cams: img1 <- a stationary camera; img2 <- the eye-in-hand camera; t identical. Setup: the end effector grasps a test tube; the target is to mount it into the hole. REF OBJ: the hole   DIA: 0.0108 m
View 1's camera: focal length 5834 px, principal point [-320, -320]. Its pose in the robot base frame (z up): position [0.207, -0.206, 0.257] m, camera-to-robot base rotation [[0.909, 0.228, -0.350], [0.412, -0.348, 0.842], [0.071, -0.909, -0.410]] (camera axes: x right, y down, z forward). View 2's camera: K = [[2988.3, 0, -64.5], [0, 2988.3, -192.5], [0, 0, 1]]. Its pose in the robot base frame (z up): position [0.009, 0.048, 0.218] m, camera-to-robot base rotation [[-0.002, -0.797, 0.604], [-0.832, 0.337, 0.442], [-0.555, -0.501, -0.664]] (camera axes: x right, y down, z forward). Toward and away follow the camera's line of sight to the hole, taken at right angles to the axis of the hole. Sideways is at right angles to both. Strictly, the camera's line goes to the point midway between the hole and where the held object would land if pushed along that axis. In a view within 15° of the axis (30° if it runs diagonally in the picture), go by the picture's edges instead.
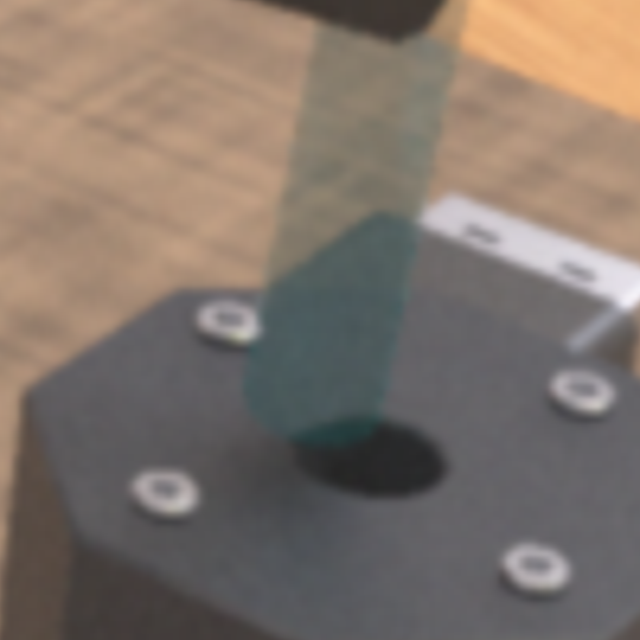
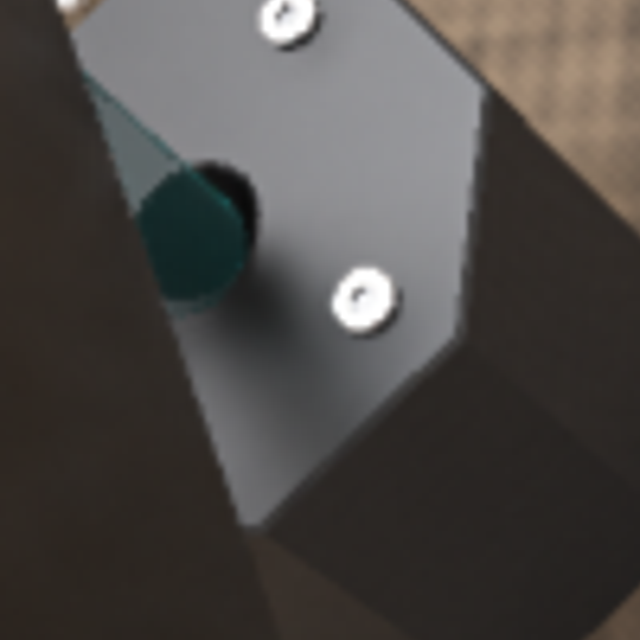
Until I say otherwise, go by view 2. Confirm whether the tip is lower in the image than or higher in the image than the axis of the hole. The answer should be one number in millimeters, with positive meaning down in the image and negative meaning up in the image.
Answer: 1.7
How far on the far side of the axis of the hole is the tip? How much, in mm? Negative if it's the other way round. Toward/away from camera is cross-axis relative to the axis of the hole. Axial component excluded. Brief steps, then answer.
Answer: View 2: tip at [194, 260], hole at [193, 230]
View 1: tip at [308, 411], hole at [369, 455]
Let g be the gap along the axis, d the offset away from view 2's camera, and s the offset downward in view 2
s ≈ 1.7 mm
In view 2 it looks -1.4 mm out along the axis: 0.64 g + 0.77 d = -1.4
In view 1 it looks -4.6 mm across the axis (right is positive): 0.89 d - 0.45 s = -4.6
Solving: g = 3.0 mm, d = -4.3 mm
So: -4.3
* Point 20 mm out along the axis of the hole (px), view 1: [404, 208]
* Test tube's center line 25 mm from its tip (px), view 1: [373, 103]
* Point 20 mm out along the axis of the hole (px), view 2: [53, 115]
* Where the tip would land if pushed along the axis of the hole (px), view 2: [214, 276]
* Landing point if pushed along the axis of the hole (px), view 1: [304, 448]
